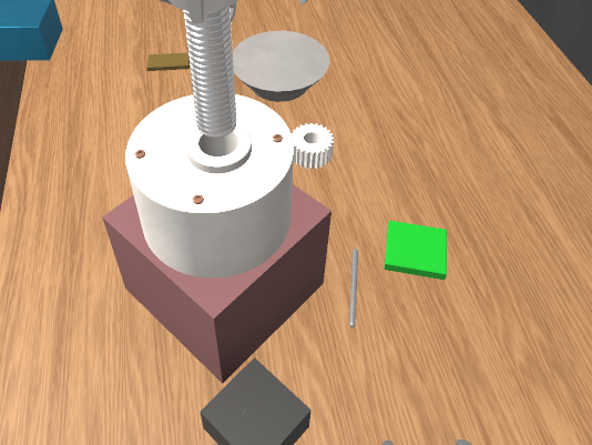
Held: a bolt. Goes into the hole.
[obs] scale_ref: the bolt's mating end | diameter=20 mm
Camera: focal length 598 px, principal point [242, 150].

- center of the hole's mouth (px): [218, 142]
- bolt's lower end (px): [217, 124]
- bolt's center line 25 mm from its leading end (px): [213, 85]
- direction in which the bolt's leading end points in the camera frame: [0.03, 0.70, 0.72]
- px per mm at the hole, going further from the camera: 1.4
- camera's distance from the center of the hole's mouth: 30.3 cm
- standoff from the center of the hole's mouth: 12.1 mm
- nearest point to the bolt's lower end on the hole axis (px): [216, 124]
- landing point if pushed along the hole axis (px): [218, 142]
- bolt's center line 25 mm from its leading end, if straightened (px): [213, 85]
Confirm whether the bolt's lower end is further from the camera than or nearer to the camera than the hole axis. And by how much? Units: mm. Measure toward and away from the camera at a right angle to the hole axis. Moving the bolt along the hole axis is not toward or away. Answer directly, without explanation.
further, 0.1 mm
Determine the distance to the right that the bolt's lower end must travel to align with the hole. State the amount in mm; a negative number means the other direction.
0.0
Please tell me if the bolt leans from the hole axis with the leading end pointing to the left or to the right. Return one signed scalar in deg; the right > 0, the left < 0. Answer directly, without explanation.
0
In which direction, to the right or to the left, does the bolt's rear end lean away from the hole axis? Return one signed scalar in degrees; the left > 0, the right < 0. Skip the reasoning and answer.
0
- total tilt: 0°
